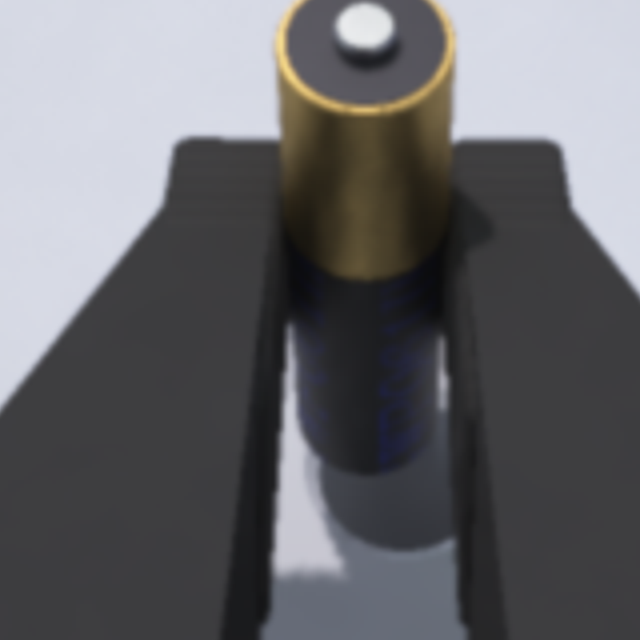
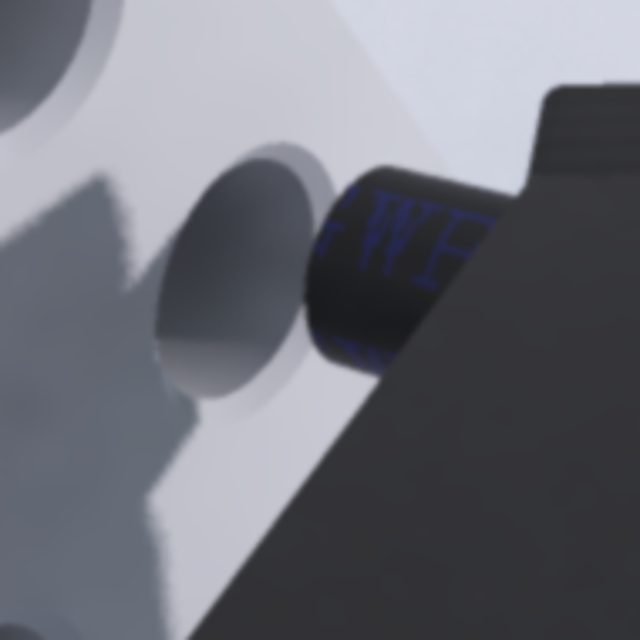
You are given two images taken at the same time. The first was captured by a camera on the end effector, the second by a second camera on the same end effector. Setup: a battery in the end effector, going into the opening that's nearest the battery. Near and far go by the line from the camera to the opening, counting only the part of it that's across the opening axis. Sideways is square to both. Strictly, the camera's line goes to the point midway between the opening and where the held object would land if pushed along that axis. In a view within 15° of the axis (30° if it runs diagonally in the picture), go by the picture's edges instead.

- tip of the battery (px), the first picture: (367, 415)
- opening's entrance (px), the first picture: (404, 467)
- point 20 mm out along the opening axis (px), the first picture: (409, 328)
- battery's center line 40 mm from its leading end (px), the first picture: (365, 82)
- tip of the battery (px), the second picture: (363, 263)
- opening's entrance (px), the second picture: (254, 281)
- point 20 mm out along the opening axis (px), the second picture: (561, 369)
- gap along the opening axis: 7.6 mm
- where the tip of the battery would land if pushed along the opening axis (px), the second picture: (252, 233)
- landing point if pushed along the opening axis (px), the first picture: (367, 464)
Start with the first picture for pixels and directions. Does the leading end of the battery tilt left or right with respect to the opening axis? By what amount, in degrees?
right, 0.4°
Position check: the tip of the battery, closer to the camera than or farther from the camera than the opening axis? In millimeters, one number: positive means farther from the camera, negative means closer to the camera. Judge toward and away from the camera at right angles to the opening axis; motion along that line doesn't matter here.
0.2
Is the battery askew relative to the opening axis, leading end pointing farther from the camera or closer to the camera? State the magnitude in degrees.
farther, 0.8°
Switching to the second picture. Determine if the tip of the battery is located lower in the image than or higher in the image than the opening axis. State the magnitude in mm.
higher, 2.4 mm
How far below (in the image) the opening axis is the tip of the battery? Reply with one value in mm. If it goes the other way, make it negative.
-2.4
